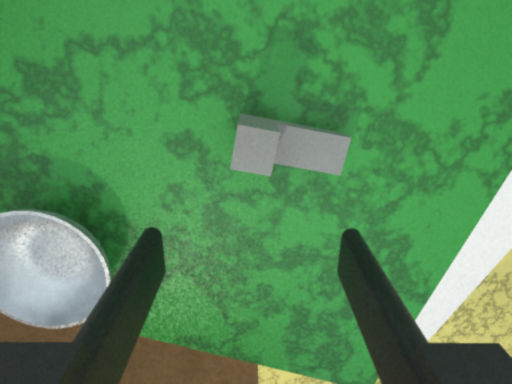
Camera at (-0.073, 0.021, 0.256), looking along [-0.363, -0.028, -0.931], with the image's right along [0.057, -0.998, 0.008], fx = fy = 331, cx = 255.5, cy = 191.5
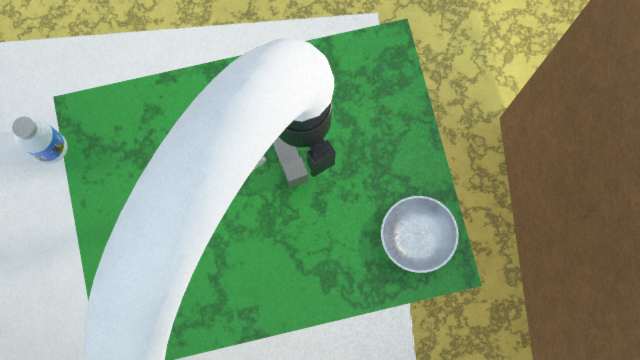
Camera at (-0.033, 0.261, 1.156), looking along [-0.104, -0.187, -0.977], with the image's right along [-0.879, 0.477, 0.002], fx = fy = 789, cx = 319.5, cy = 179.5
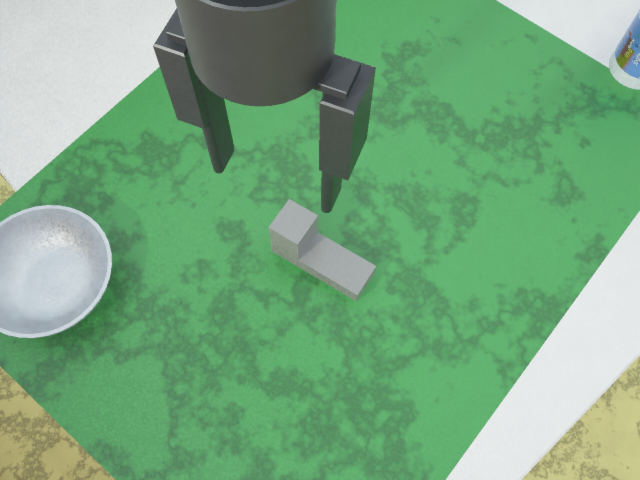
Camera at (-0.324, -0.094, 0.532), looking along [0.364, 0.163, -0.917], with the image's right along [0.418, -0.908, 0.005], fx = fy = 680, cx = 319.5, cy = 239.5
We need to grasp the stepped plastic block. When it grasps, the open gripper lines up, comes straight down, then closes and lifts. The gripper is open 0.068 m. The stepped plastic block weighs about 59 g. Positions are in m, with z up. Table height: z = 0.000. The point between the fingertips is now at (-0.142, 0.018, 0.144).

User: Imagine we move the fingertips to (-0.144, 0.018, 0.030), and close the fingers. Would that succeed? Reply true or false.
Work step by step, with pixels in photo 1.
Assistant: Open fingertips: (205, 168) and (300, 168)
Their height above the table: 0.030 m
Way in: clear.
The fingers overlap it by 0.019 m from their tips.
Width at the pads: 0.027 m
Once gripped, the pads press on it about 5° from head-on.
Weight: about 59 g
Center of mass: (277, 144), 0.020 m horizontally from the middle of where it's gripped
The pads can hold that.
Answer: true

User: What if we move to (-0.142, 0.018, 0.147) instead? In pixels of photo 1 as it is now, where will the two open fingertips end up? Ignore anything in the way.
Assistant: (163, 255) and (339, 256)

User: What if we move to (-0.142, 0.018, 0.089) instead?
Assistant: (189, 198) and (314, 198)

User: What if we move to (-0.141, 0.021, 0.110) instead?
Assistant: (175, 211) and (315, 212)

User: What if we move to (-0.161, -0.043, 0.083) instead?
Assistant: (297, 227) and (411, 228)
